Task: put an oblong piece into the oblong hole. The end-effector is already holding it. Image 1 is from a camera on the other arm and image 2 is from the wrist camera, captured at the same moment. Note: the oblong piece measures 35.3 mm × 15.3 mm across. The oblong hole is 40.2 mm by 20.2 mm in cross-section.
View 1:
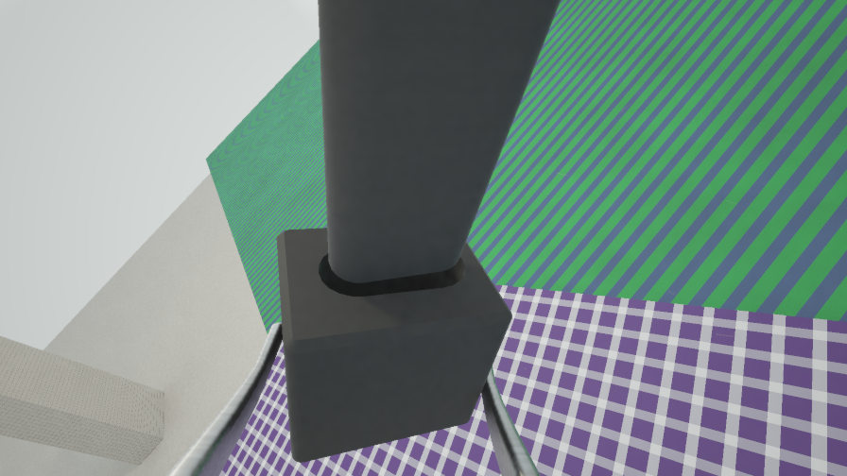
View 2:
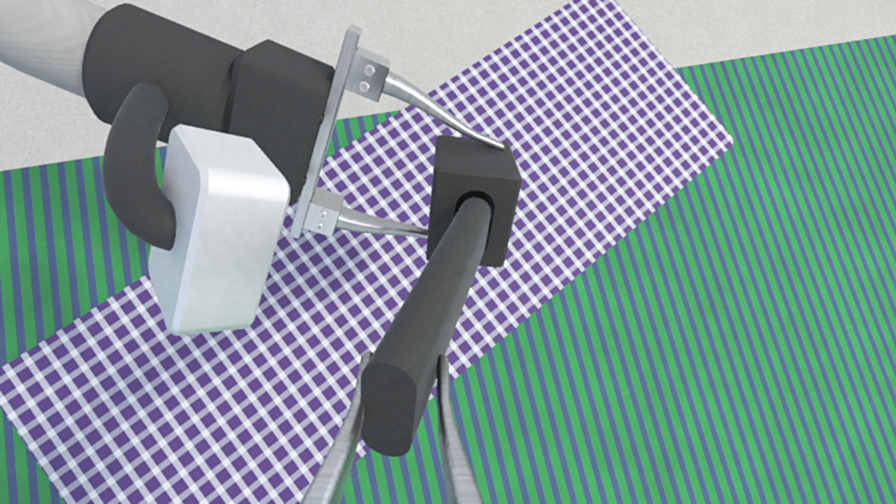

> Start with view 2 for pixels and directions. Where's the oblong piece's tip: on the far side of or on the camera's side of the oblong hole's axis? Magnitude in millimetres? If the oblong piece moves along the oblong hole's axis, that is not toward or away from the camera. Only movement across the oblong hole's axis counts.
0.0 mm
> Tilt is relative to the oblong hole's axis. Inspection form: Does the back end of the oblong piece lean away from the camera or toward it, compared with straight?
The back end leans 7.3° toward the camera.
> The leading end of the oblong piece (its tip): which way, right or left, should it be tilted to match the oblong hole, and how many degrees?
Left, 13.1°
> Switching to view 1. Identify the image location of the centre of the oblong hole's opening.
(394, 265)
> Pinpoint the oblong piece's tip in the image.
(396, 252)
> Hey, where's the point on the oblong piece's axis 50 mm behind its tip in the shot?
(428, 77)
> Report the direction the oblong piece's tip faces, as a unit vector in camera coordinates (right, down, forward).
[-0.16, 0.61, 0.78]
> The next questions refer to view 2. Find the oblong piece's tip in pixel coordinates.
(472, 229)
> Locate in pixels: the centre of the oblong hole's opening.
(472, 225)
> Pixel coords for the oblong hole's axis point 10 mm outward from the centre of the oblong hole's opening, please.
(473, 235)
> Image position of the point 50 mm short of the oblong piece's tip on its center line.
(449, 278)
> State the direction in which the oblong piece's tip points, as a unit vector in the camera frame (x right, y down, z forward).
[0.24, -0.45, 0.86]
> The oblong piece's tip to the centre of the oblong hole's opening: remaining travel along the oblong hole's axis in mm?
4.6 mm
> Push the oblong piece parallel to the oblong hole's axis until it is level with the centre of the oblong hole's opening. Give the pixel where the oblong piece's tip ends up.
(472, 225)
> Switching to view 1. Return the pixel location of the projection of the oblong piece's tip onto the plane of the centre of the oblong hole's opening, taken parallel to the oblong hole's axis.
(394, 265)
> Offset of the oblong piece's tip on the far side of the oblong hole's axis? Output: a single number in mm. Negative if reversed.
0.0
